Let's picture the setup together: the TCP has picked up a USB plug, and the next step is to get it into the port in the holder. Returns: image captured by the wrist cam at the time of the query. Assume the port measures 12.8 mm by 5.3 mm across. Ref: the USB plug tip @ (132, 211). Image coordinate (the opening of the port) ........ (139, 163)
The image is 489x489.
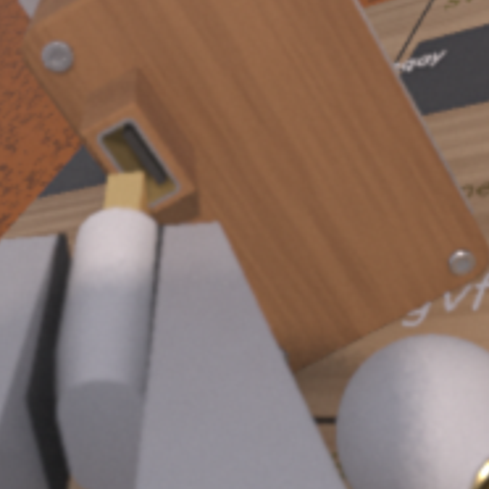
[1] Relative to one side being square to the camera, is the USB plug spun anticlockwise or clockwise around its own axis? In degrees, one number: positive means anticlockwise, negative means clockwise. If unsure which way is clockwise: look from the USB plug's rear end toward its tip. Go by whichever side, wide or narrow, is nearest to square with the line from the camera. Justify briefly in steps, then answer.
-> Across its tip, its midline runs from (114, 212) to (149, 210)
Square to the camera, that would run from (114, 209) to (149, 213)
So it's rolled about 12° anticlockwise
Answer: 12

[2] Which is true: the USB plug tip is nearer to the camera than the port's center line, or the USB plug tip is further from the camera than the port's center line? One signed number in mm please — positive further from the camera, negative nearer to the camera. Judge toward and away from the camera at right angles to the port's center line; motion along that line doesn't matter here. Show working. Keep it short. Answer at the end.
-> Tip at (132, 211), port at (139, 163)
Gap along the axis ≈ 16.4 mm
Pushed straight in, it lands at (135, 156)
Its miss has a component of 6.8 px nearer to the camera
Scale that way ≈ 6.32 px/mm
Offset = 6.8 / 6.32 = 1.1 mm
Answer: -1.1

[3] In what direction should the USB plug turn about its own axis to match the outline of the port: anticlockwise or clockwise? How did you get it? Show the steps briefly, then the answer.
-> Across its tip, its midline runs from (114, 212) to (149, 210)
Matched to the port, that would run from (117, 218) to (146, 203)
So it's rolled about 26° clockwise
Answer: Anticlockwise

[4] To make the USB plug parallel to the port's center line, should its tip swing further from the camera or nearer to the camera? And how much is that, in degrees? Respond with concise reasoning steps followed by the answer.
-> If it were straight, the USB plug would be seen about 28° from end-on
It's seen about 36° from end-on
Its rear end leans 36 - 28 = 8° further from the camera, so its tip points nearer to the camera
Answer: 8 degrees further

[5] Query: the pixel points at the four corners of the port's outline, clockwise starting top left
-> (98, 137), (130, 119), (178, 188), (147, 205)

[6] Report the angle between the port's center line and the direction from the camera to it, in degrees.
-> 26

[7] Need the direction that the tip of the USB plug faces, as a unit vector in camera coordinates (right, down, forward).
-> [-0.07, -0.52, 0.85]

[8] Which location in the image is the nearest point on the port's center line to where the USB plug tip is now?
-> (135, 219)
